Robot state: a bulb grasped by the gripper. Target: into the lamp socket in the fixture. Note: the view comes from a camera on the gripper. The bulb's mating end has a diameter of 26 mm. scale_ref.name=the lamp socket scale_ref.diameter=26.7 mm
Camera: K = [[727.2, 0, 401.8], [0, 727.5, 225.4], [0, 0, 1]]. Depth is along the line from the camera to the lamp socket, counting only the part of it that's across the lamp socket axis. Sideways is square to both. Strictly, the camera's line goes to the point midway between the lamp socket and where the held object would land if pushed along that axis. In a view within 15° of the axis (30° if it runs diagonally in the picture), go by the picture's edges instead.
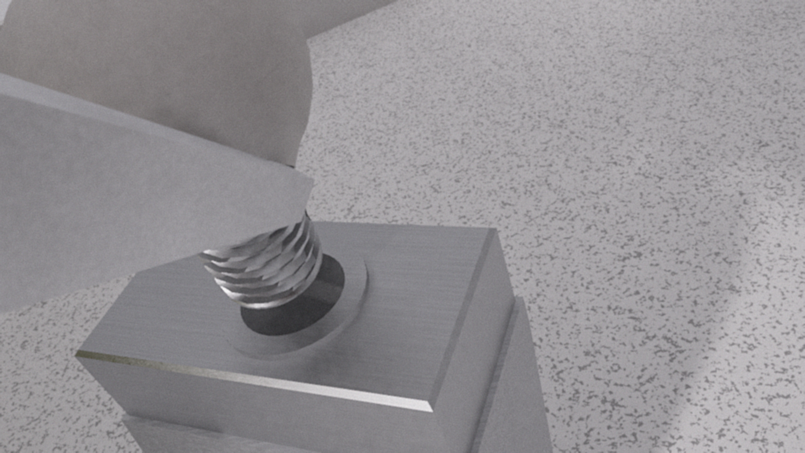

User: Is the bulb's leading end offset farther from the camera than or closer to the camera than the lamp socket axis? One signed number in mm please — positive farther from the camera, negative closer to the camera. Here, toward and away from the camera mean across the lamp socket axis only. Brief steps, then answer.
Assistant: Leading end at (271, 264), lamp socket at (292, 291)
Gap along the axis ≈ 8.8 mm
Pushed straight in, it lands at (285, 289)
Its miss has a component of 5.5 px farther from the camera
Scale that way ≈ 2.71 px/mm
Offset = 5.5 / 2.71 = 2.0 mm
Answer: 2.0

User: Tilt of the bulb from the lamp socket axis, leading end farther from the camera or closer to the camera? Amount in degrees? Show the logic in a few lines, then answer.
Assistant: Leading end at (271, 264)
50 mm back along its center line: (181, 109)
If it were straight, that would be at (170, 83)
The difference has a component of 22.6 px closer to the camera
At about 2.28 px/mm, that's 22.6 / 2.28 = 9.9 mm
Its back end leans asin(9.9 / 50) = 11° that way, so its leading end points farther from the camera
Answer: 11° farther
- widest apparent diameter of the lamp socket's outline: 112 px
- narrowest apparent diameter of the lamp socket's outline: 73 px
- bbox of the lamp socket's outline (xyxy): [240, 251, 344, 336]
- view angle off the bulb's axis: 40°
